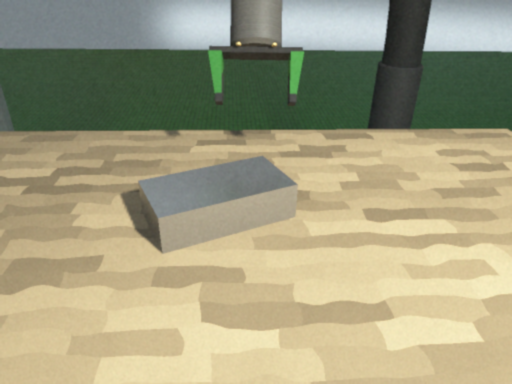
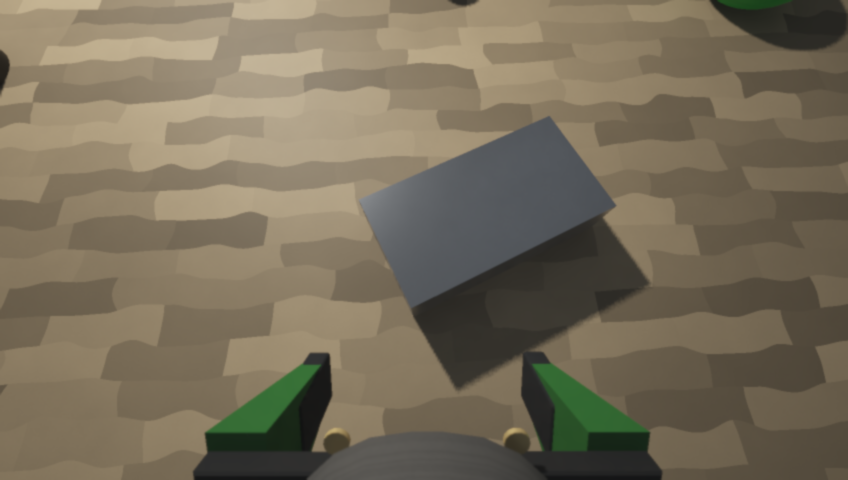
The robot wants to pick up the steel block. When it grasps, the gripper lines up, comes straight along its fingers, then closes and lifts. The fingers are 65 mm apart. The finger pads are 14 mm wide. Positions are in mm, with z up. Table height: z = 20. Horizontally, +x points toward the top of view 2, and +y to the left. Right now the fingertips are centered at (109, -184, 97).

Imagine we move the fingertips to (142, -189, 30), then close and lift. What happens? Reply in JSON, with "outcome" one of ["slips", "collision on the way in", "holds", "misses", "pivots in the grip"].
{"outcome": "slips"}

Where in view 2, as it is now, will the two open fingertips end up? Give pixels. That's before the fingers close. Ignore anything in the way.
(377, 308) and (495, 307)

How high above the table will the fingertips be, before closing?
10 mm

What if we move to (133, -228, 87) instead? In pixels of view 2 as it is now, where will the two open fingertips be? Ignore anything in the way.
(457, 308) and (625, 307)

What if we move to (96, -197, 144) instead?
(335, 452) and (654, 452)

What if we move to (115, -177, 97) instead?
(313, 358) and (500, 358)

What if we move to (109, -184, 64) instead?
(350, 372) and (502, 372)

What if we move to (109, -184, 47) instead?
(358, 372) and (494, 371)

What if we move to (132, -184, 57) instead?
(357, 320) and (495, 320)

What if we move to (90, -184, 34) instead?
(360, 413) and (492, 412)
